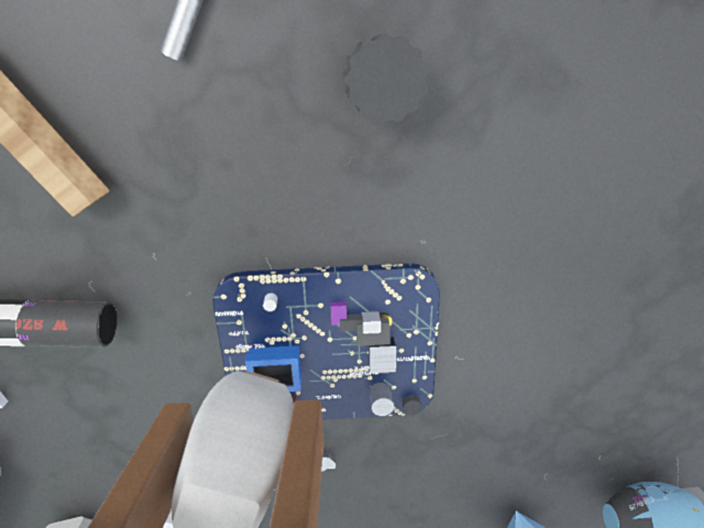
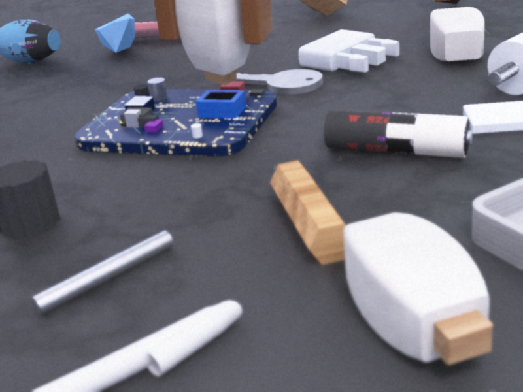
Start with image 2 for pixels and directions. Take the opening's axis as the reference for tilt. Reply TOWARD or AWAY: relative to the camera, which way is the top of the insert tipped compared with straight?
TOWARD
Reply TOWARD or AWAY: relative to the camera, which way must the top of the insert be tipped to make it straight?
AWAY
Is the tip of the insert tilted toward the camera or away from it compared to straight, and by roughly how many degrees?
Away from the camera, 6.1°
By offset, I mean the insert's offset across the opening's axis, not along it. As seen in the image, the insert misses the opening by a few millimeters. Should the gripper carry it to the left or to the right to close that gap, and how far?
To the left, 1 mm
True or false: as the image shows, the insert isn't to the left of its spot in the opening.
True
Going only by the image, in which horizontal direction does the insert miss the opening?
Rightward
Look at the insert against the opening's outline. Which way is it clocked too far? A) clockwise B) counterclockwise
A
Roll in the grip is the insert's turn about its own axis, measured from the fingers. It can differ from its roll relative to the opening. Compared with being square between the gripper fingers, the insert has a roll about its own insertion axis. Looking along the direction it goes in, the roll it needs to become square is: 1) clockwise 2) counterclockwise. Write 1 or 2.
2
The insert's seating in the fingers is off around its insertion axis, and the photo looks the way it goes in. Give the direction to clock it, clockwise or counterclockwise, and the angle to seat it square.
counterclockwise, 21.0°
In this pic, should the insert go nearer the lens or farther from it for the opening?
Farther
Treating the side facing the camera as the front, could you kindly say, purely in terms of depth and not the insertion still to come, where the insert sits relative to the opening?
In front of it
